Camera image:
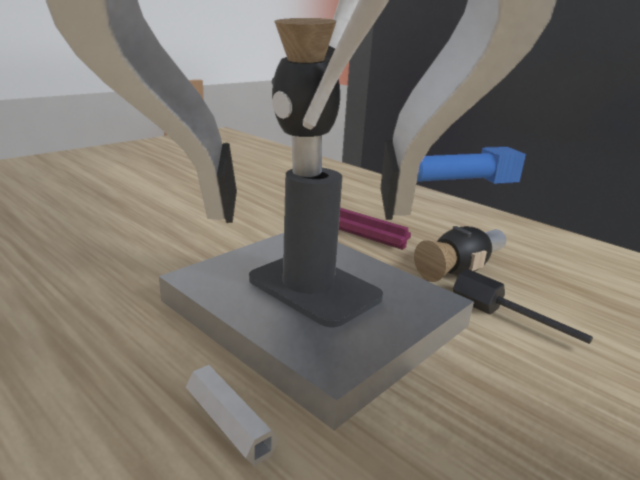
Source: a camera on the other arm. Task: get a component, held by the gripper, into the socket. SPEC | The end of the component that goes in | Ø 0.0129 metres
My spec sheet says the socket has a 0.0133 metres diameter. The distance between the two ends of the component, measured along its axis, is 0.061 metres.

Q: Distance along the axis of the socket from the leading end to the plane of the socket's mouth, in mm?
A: 1.6 mm
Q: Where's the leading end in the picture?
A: (307, 171)
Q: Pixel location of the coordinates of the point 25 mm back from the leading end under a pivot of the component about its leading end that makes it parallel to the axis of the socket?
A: (309, 114)
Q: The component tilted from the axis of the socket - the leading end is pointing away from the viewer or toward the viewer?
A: Away
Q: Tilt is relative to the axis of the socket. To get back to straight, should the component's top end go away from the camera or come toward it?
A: Away
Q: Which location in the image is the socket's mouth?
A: (314, 174)
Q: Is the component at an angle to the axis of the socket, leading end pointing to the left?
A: No
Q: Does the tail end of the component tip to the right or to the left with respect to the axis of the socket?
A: Left
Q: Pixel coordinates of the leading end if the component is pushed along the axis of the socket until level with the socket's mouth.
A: (307, 175)
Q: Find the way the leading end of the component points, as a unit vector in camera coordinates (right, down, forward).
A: [0.00, 0.87, 0.49]
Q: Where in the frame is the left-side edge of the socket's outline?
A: (299, 174)
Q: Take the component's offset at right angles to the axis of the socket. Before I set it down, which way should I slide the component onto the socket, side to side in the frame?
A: Right
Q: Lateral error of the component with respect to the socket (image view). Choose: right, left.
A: Left
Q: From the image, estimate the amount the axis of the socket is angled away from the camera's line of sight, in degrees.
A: 73
